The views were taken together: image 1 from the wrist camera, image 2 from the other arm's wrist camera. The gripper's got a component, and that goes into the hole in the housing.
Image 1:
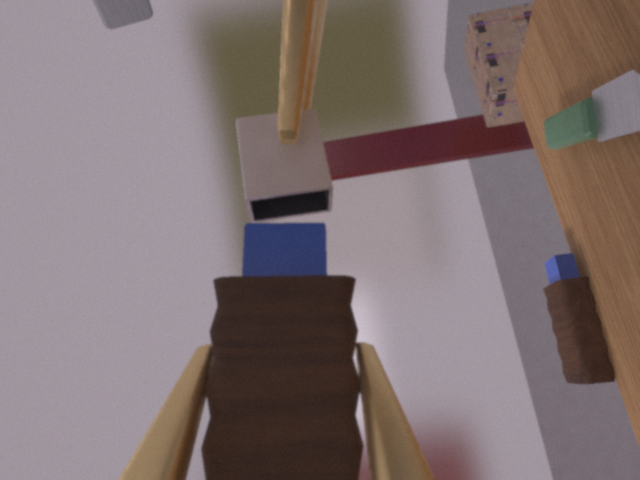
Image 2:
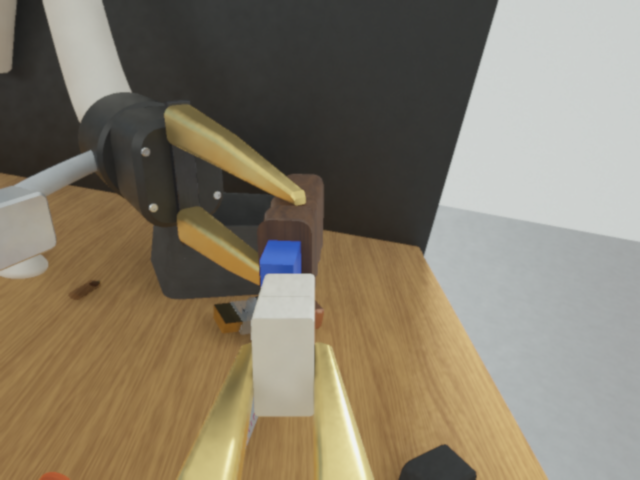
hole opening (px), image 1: (290, 205)
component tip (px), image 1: (286, 230)
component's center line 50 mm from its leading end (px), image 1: (284, 405)
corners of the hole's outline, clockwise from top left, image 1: (249, 200), (329, 189), (328, 210), (254, 221)
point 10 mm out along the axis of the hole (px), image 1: (295, 232)
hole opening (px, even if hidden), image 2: (290, 315)
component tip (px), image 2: (277, 294)
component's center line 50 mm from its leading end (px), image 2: (296, 235)
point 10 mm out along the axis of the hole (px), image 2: (291, 302)
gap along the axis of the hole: 11.1 mm
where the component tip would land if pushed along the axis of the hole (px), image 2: (275, 307)
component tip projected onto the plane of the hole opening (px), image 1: (281, 199)
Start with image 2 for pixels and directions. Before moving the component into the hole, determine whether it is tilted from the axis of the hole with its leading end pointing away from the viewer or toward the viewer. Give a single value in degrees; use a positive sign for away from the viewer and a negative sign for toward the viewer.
10
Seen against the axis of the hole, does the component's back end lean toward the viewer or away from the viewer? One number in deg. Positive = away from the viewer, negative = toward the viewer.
-10
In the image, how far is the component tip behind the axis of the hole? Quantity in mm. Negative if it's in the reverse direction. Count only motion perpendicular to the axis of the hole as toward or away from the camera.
-1.9
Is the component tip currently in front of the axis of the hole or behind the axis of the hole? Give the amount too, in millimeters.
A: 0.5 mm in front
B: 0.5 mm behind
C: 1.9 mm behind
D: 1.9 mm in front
D
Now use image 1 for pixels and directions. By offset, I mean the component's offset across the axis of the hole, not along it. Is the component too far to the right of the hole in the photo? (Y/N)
N
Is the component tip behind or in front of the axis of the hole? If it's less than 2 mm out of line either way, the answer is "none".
in front
